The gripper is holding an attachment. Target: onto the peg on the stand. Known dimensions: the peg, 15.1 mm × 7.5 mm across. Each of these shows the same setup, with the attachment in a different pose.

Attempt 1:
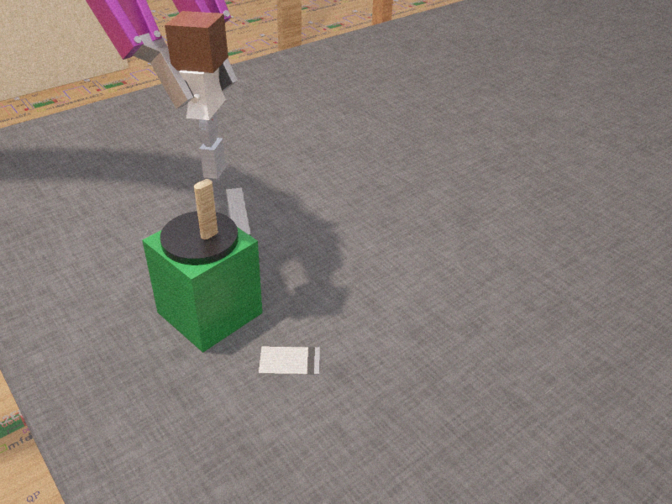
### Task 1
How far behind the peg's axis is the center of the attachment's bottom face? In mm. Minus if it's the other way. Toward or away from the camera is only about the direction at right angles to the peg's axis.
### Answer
+11.2
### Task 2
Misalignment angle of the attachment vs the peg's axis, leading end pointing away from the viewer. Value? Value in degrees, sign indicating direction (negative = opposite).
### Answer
-3.3
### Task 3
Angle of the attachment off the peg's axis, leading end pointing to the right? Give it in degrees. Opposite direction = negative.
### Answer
+1.0
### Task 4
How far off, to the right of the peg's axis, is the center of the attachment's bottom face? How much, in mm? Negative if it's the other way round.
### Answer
+10.0
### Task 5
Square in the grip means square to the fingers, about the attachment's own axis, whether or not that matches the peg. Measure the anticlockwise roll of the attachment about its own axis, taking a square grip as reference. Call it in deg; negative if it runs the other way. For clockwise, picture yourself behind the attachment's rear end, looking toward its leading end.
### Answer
+31.4

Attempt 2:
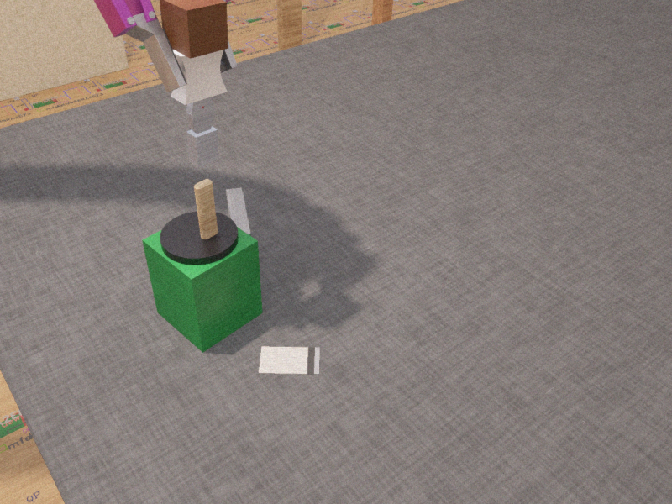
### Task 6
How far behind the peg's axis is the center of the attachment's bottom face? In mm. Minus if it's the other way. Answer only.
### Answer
+3.2
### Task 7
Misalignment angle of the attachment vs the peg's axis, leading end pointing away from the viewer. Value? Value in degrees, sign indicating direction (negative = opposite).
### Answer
-2.0
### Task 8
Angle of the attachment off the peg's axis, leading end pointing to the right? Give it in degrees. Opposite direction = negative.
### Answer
-2.5
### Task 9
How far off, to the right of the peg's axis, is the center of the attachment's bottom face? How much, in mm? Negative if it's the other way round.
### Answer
+3.0
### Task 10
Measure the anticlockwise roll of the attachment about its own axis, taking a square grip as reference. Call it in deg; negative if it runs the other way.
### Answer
0.0

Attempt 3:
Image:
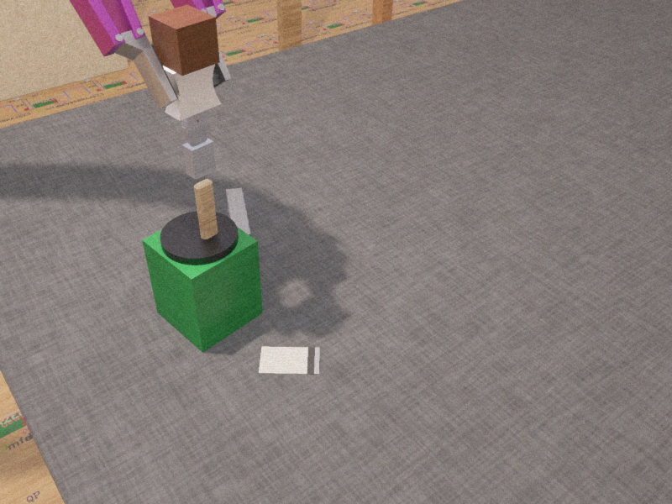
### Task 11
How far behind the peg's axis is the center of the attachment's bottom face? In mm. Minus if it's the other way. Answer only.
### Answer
0.0
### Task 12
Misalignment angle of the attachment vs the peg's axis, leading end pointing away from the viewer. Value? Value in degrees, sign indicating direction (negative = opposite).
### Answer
0.0
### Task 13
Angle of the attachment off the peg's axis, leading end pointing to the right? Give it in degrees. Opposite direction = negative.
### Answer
0.0
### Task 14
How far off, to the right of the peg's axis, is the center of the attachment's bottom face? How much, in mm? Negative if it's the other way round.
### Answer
0.0
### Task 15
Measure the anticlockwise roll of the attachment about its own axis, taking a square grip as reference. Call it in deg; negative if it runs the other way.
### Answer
0.0

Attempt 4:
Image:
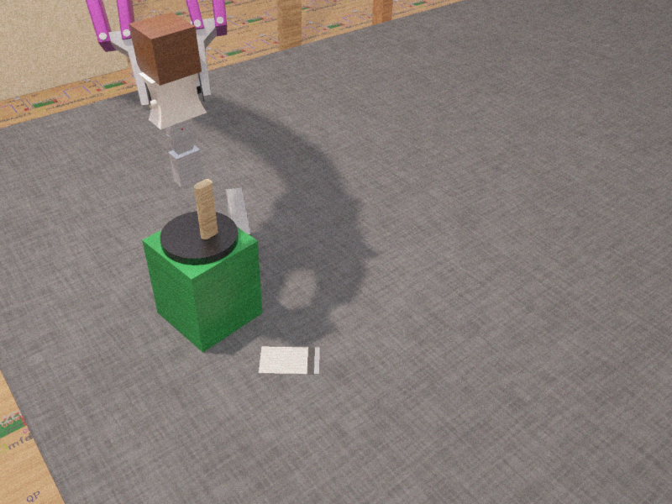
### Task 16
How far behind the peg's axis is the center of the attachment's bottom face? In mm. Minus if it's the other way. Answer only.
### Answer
-5.7
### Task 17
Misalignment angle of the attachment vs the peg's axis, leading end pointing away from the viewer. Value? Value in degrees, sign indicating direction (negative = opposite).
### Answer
+1.1
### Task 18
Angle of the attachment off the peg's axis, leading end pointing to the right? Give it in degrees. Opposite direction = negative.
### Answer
+1.6
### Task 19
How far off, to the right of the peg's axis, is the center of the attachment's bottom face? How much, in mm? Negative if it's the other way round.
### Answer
-9.7
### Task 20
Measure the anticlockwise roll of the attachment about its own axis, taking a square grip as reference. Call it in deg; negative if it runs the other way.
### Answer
+26.2

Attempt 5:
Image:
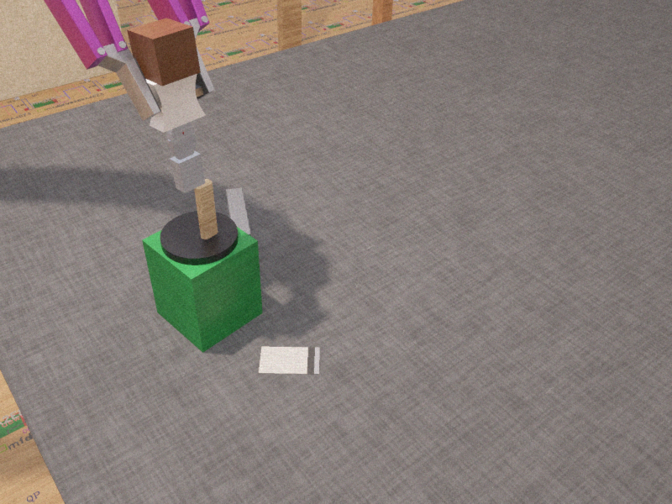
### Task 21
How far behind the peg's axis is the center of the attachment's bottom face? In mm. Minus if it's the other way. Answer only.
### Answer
-6.0
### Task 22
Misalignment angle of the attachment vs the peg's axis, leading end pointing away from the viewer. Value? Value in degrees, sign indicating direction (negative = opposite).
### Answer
-4.4
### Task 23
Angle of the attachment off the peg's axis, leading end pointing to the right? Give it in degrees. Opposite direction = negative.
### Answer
+2.7
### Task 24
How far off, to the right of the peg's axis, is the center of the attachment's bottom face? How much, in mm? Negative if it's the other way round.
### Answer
-9.1
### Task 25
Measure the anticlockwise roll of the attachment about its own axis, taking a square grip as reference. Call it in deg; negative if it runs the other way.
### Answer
0.0

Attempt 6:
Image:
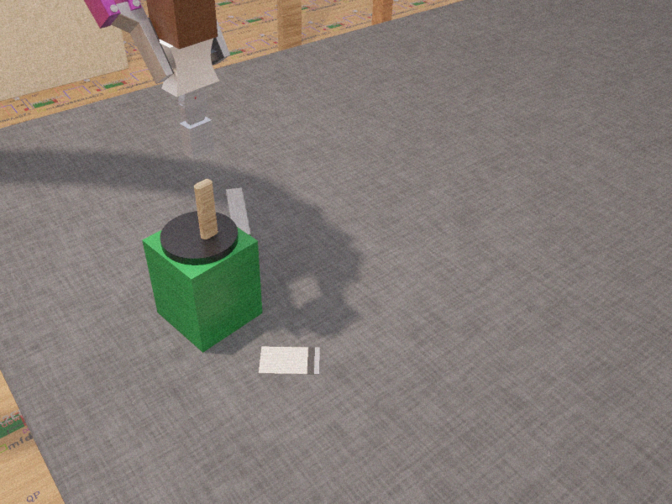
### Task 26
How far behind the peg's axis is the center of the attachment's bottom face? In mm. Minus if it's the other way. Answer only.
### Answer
0.0
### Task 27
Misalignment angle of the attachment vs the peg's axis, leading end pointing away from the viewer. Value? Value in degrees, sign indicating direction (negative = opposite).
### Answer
-0.3
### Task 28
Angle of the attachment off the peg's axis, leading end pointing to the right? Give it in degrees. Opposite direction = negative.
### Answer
-0.1
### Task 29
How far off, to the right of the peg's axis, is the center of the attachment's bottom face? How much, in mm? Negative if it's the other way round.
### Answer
+0.2
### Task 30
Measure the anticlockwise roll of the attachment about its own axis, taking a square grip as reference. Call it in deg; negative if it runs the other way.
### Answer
+3.2

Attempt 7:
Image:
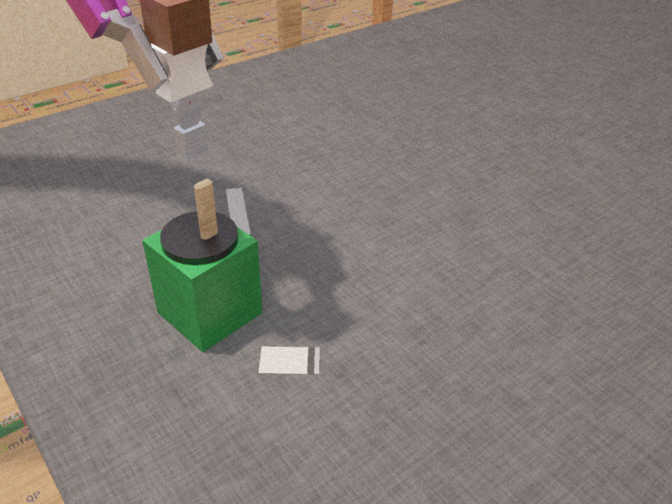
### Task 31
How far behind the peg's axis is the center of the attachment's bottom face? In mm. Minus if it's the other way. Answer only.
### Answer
-2.2
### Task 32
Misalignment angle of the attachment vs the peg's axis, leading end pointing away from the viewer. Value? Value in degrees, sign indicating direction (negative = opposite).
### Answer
+1.3
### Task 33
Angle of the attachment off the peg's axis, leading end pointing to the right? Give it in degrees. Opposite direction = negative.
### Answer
-0.6
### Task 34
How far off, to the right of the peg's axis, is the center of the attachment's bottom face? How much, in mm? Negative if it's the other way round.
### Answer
-4.6
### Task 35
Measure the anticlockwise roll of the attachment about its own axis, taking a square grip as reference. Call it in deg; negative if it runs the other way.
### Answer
0.0
